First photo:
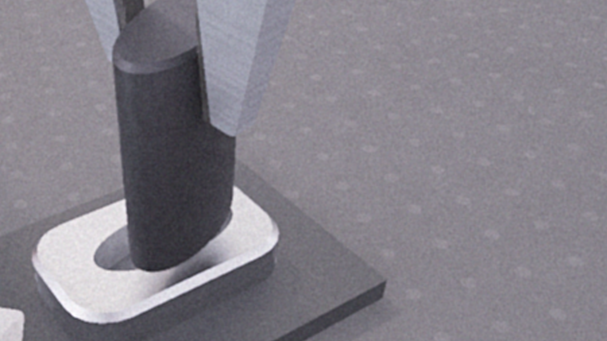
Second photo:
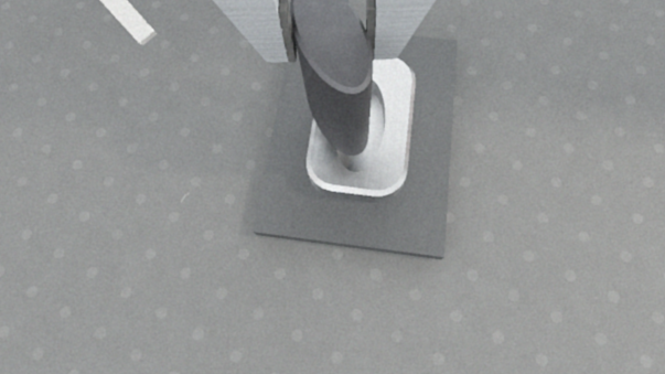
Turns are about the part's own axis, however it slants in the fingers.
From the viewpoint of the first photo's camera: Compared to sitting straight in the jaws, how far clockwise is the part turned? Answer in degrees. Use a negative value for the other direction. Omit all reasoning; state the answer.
-22
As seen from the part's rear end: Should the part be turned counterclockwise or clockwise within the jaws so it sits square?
clockwise
